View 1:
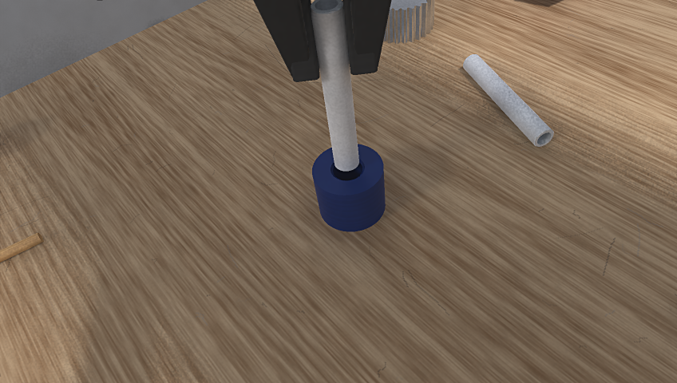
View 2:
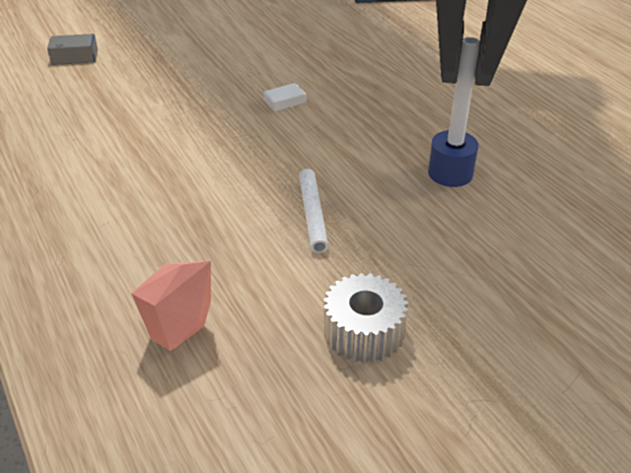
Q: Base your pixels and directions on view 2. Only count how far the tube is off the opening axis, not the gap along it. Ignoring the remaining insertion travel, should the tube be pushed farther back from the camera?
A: Yes.
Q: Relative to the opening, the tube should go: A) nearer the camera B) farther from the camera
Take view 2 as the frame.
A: B
